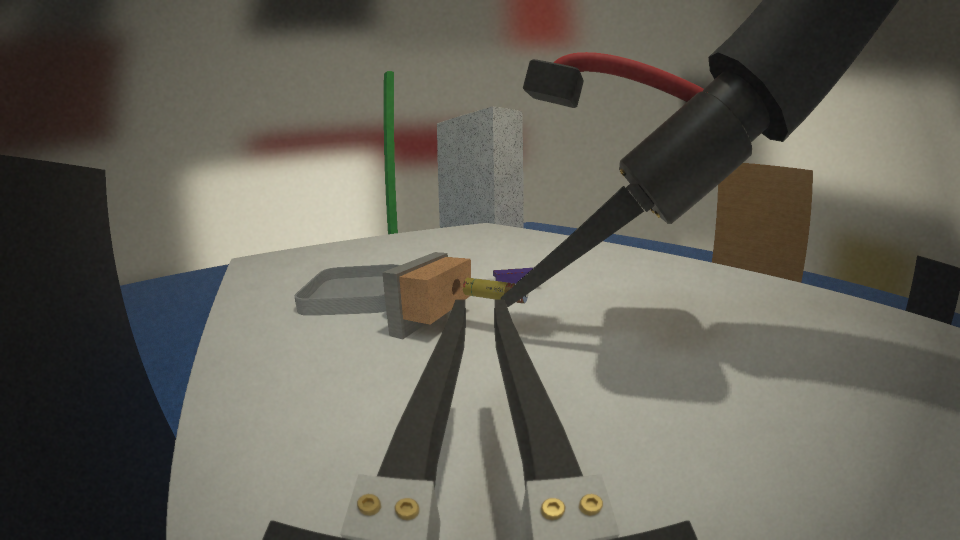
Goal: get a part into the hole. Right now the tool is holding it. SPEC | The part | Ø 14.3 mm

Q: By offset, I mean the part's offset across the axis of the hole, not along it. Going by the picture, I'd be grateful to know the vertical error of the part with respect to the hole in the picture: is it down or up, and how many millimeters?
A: Up, 2.1 mm
